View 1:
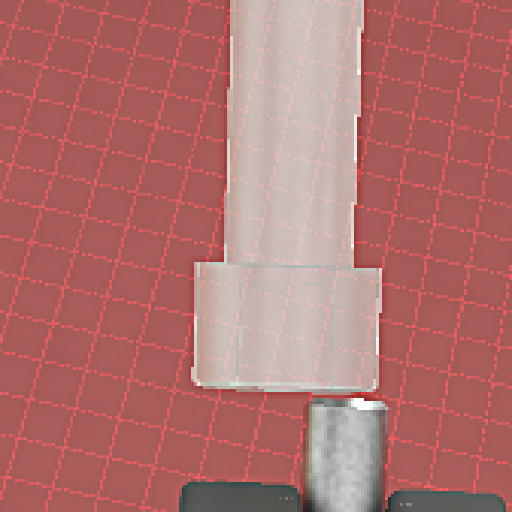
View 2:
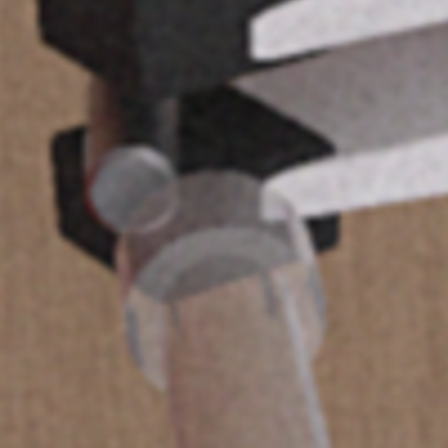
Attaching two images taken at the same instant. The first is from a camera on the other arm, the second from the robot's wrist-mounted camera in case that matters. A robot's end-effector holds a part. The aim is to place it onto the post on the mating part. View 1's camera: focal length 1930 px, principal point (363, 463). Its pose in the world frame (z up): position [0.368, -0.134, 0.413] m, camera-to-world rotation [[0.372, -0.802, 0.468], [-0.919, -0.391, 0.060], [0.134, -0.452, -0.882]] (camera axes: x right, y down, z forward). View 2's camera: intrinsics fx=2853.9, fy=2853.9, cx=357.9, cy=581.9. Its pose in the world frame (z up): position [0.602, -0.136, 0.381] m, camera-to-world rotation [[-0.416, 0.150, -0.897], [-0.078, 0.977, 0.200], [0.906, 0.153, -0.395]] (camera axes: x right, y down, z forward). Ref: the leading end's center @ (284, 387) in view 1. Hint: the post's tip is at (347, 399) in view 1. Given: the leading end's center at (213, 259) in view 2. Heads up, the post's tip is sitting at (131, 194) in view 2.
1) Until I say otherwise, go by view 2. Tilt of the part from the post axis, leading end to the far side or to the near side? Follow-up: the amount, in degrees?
1° to the near side

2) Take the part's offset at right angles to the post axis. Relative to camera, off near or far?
Far

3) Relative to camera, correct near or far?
Near

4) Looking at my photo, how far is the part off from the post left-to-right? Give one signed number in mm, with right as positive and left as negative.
+5.3 mm

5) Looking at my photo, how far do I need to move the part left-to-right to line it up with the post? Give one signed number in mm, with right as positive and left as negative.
-5.3 mm
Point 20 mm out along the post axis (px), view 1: (360, 126)
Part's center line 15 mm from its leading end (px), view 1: (291, 172)
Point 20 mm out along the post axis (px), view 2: (130, 334)
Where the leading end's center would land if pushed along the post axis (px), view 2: (213, 255)
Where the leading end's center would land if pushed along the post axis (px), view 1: (284, 395)

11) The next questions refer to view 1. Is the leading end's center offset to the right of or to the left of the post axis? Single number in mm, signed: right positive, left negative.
-4.5

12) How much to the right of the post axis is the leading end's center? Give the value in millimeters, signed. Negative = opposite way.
-4.5

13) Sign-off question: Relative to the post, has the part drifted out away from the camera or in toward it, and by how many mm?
In toward the camera, 5.3 mm

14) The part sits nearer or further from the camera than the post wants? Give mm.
Nearer, 5.3 mm.
